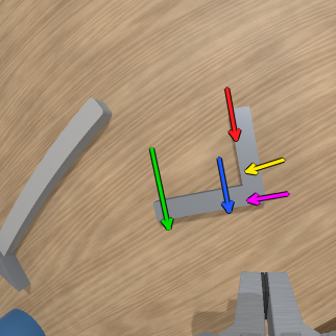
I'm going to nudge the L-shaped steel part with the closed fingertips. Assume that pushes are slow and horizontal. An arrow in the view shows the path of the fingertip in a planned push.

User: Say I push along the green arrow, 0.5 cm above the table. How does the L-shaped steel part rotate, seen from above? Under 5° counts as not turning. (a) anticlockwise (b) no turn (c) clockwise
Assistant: a
